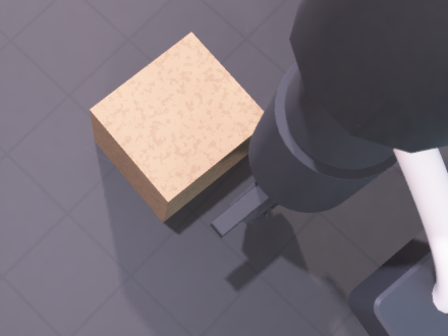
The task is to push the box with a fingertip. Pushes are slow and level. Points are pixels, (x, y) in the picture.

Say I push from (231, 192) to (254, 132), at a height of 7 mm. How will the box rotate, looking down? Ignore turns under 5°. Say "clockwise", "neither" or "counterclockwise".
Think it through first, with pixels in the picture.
In the picture, it goes mostly up.
The center of mass is at (176, 131). Projected to the push's height, it's at (174, 142).
The push's line passes right of the center of mass.
Pushing up, right of the center of mass, turns it counterclockwise.
Answer: counterclockwise
